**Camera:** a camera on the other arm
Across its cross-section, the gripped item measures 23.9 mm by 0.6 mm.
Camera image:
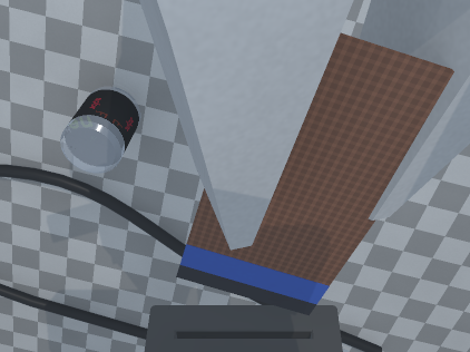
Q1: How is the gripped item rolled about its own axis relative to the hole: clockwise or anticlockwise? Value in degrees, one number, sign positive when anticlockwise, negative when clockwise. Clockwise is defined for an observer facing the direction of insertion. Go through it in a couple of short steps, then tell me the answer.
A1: Across its tip, its midline runs from [178, 276] to [307, 313]
Matched to the hole, that would run from [176, 285] to [307, 303]
So it's rolled about 9° clockwise
Final answer: -9
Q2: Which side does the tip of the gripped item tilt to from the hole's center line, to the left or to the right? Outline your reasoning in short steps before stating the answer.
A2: Tip at [243, 294]
50 mm back along its center line: [355, 71]
If it were straight, that would be at [240, 44]
The difference has a component of 113.6 px to the right
At about 9.06 px/mm, that's 113.6 / 9.06 = 12.5 mm
Its rear end leans asin(12.5 / 50) = 14° that way, so its tip points to the left
Final answer: left
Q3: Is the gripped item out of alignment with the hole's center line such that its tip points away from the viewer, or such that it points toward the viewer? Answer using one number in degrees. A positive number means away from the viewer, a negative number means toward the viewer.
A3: 4
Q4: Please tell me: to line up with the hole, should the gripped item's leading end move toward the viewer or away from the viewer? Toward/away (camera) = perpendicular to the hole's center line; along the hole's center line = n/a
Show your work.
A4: Tip at [243, 294], hole at [243, 334]
Gap along the axis ≈ 9.7 mm
Pushed straight in, it lands at [243, 324]
Its miss has a component of 9.9 px away from the viewer
Scale that way ≈ 5.03 px/mm
Offset = 9.9 / 5.03 = 2.0 mm
Final answer: toward
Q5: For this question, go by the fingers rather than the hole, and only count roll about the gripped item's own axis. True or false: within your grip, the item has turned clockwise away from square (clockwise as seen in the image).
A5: True
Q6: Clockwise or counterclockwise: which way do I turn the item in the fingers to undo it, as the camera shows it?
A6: counterclockwise
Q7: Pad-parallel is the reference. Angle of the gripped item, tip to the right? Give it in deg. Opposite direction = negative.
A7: -3
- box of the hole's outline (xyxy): [175, 330, 311, 337]
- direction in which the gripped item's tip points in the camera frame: [-0.25, 0.67, 0.70]
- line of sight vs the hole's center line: 29°
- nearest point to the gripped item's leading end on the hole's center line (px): [243, 305]
